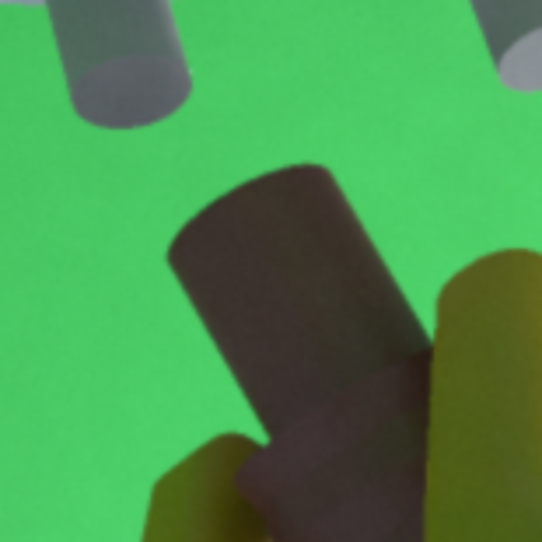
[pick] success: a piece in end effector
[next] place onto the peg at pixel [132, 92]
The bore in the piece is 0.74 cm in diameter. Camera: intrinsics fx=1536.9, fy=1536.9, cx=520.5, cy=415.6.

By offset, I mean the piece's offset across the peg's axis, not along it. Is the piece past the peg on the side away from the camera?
Yes
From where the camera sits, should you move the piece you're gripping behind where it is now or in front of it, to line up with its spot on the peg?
In front
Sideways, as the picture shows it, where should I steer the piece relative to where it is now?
Further left
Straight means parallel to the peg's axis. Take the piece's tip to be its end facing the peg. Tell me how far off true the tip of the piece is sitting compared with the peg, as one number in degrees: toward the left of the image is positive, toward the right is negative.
13.5°
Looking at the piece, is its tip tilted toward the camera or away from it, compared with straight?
toward
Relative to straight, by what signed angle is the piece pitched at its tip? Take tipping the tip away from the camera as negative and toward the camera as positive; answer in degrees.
+11.4°
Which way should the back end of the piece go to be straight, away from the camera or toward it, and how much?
Toward the camera, 11.4 degrees.
